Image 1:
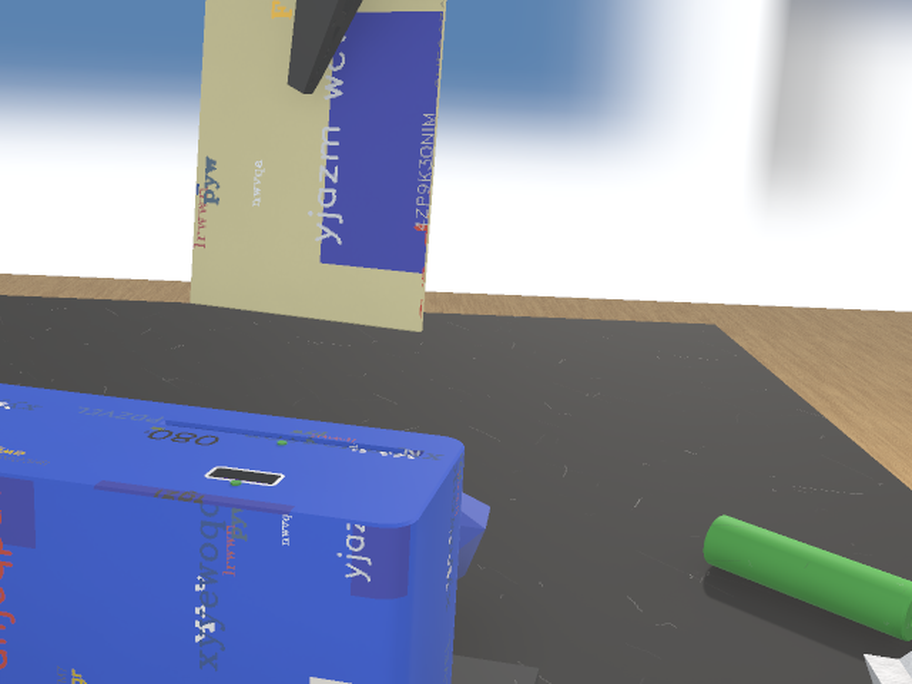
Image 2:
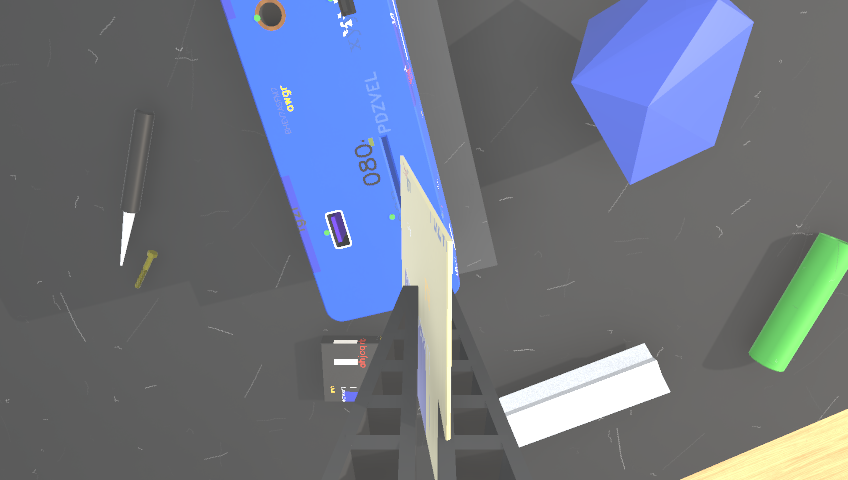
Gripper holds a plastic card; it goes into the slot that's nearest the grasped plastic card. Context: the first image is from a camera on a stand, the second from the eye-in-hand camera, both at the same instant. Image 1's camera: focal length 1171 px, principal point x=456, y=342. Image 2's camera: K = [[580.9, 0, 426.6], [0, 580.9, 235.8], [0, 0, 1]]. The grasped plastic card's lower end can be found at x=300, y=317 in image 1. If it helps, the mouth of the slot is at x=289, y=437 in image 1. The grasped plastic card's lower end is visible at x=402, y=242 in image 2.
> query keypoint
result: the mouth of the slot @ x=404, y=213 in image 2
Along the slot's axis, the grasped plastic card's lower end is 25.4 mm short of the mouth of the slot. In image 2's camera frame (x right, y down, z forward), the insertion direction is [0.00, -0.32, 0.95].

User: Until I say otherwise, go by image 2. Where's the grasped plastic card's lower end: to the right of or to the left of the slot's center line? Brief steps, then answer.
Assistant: Tip at x=402, y=242, slot at x=404, y=213
Gap along the axis ≈ 25.4 mm
Pushed straight in, it lands at x=405, y=218
Its miss has a component of 1.9 px to the right
Scale that way ≈ 2.87 px/mm
Offset = 1.9 / 2.87 = 0.7 mm
So: Right

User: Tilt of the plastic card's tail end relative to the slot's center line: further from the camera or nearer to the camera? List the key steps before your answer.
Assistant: Tip at x=402, y=242
50 mm back along its center line: x=422, y=308
If it were straight, that would be at x=394, y=316
The difference has a component of 10.3 px nearer to the camera
At about 4.0 px/mm, that's 10.3 / 4.0 = 2.6 mm
Its tail end leans asin(2.6 / 50) = 3° that way, so its tip points further from the camera
So: Nearer

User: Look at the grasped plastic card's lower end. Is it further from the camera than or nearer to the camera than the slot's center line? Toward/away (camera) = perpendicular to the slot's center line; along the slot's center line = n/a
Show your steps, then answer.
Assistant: Image 2: tip at x=402, y=242, slot at x=404, y=213
Image 1: tip at x=300, y=317, slot at x=289, y=437
Let g be the gap along the axis, d the offset away from image 2's camera, and s the offset to the right in image 2
s ≈ 0.7 mm
In image 2 it looks 8.9 mm out along the axis: 0.29 g + 0.96 d - 0.01 s = 8.9
In image 1 it looks 23.9 mm out along the axis: 0.95 g - 0.21 d + 0.24 s = 23.9
Solving: g = 25.3 mm, d = 1.6 mm
So: Further

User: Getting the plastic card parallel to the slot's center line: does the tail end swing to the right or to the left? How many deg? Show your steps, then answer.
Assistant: Tip at x=402, y=242
50 mm back along its center line: x=422, y=308
If it were straight, that would be at x=394, y=316
The difference has a component of 26.7 px to the right
At about 4.43 px/mm, that's 26.7 / 4.43 = 6.0 mm
Its tail end leans asin(6.0 / 50) = 7° that way, so its tip points to the left
So: 7 deg left

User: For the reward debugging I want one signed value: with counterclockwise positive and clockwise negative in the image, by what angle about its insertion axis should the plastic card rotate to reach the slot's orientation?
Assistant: 14°
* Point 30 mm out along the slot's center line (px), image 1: x=292, y=293
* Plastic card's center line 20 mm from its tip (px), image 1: x=306, y=215
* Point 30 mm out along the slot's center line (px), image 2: x=400, y=242
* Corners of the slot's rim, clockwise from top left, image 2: x=381, y=139, x=386, y=138, x=425, y=281, x=420, y=282
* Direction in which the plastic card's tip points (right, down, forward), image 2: [-0.13, -0.29, 0.95]
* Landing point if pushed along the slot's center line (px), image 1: x=297, y=438
